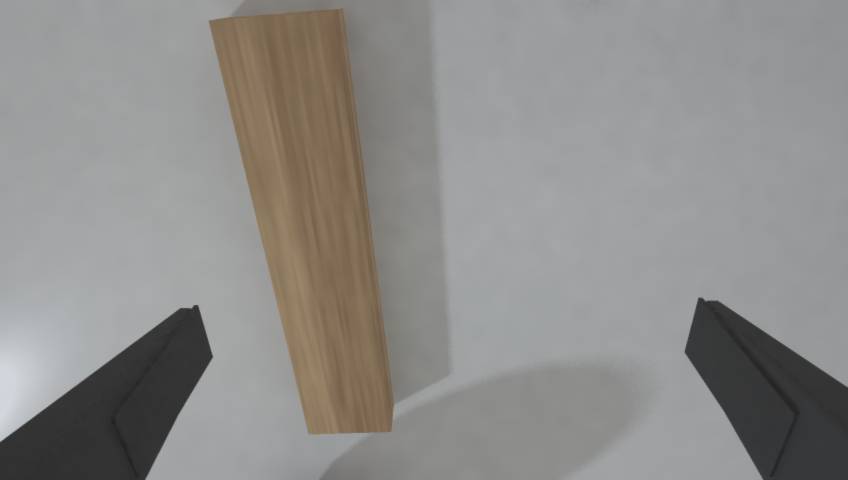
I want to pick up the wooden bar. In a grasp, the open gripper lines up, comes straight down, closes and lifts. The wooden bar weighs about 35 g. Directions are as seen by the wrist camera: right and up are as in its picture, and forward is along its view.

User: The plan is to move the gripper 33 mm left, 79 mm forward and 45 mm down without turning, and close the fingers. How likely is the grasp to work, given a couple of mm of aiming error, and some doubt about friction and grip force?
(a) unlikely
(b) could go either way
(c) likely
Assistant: c

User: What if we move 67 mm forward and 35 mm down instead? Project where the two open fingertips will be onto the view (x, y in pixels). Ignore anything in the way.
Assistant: (287, 393) and (589, 391)

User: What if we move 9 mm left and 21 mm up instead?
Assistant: (164, 236) and (647, 227)

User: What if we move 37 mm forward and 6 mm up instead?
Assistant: (259, 288) and (623, 282)
